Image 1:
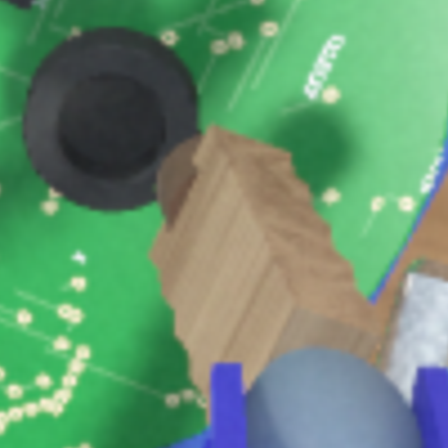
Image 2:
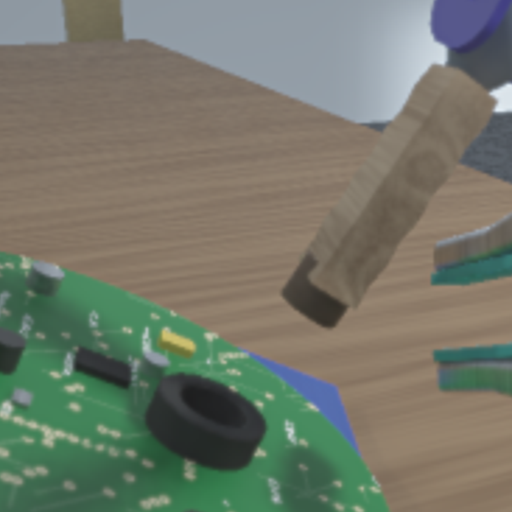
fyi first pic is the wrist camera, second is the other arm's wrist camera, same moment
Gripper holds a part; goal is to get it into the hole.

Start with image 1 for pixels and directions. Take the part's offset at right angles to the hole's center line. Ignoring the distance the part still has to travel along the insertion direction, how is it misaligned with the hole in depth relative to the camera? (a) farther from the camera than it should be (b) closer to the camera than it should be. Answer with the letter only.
b
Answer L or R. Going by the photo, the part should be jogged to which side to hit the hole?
L
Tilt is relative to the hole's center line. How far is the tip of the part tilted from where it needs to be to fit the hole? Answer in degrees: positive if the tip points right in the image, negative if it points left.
-9°
